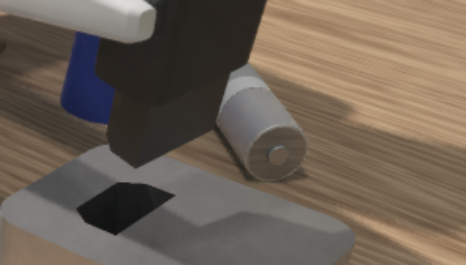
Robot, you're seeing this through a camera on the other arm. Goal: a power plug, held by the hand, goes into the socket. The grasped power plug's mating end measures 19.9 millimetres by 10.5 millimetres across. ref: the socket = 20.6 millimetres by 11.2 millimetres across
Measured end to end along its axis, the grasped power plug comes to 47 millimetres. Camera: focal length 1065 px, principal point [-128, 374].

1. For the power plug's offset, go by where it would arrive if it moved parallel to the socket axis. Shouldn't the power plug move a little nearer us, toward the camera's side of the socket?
No

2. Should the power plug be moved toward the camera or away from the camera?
away from the camera

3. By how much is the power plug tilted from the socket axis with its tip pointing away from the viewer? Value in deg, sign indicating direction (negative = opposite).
+9.7

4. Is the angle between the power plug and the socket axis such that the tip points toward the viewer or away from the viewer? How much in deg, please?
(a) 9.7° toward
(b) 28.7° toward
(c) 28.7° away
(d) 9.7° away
d

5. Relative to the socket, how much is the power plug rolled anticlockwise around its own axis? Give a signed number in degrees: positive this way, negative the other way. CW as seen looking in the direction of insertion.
-10.1

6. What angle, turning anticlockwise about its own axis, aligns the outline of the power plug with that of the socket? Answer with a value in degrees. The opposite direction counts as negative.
+10.1
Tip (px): [153, 135]
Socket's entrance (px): [121, 204]
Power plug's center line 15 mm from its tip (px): [172, 62]
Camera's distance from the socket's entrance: 21.2 cm
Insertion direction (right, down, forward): [0.01, 0.78, 0.62]
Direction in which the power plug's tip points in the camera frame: [-0.01, 0.66, 0.75]

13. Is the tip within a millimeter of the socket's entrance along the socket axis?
No
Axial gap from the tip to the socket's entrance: 15.4 mm
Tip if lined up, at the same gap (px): [133, 130]
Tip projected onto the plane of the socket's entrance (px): [141, 210]
